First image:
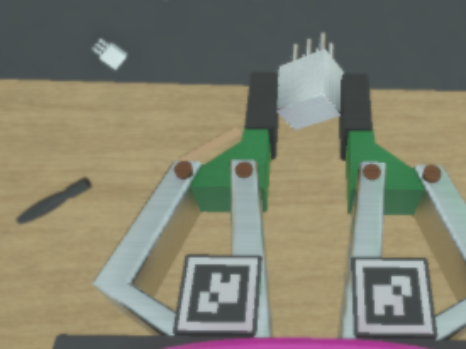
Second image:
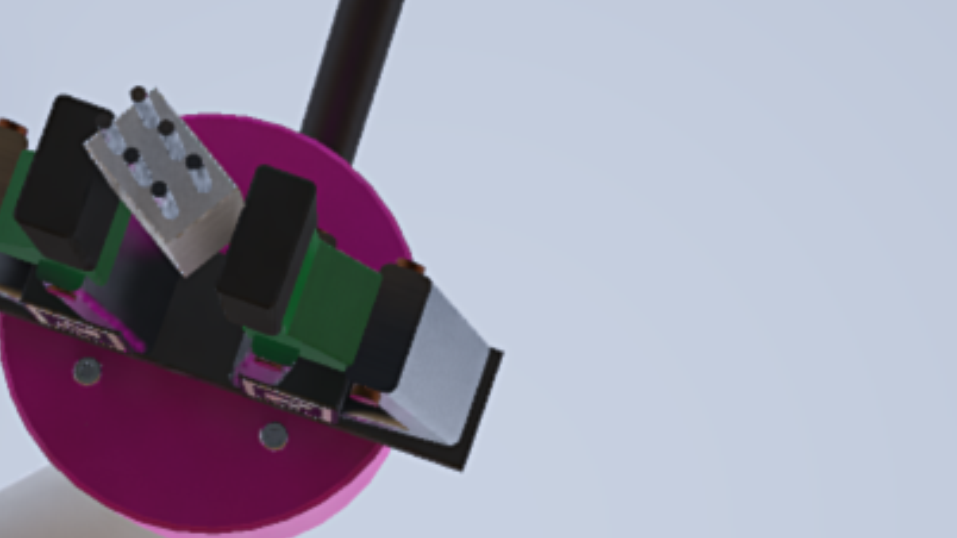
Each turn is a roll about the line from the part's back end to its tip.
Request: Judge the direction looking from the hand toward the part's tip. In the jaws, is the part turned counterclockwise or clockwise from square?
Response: Counterclockwise
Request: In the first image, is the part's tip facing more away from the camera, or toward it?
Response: Away
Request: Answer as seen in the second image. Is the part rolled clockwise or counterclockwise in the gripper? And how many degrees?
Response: Clockwise, 32 degrees
